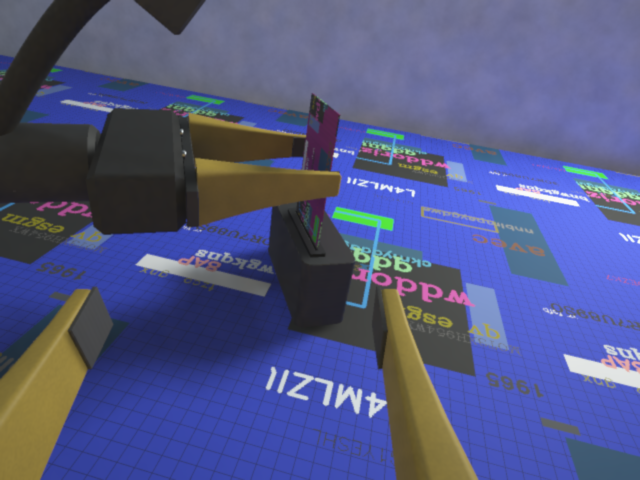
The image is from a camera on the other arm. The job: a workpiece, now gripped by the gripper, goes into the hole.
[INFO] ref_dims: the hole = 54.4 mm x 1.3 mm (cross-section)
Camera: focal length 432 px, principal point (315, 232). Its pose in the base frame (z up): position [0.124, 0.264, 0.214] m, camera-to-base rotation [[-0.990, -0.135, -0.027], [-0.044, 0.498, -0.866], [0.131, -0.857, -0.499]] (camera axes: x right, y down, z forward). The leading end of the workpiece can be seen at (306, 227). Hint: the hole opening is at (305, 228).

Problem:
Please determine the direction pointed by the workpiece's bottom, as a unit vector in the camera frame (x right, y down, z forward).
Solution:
[-0.14, 0.87, 0.47]
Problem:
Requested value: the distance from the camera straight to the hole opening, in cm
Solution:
30.4 cm
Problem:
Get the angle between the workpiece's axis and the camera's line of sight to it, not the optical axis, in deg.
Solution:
62
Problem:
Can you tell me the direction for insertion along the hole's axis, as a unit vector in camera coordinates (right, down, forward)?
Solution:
[-0.13, 0.86, 0.50]
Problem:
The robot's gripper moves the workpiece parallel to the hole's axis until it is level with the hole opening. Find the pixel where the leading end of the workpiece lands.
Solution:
(306, 229)
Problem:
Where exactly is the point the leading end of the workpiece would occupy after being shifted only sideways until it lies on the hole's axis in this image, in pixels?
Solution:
(305, 226)
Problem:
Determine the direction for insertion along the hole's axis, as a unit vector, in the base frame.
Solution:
[0.00, 0.00, -1.00]
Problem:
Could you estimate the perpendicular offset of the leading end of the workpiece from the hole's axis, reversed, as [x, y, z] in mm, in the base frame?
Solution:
[0.6, -1.3, 0.0]
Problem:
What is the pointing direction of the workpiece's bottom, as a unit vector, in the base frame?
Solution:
[0.01, 0.03, -1.00]
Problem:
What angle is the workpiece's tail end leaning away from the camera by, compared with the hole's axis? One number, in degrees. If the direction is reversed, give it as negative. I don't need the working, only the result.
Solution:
2
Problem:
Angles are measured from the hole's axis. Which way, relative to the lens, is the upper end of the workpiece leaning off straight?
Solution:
Away from the lens
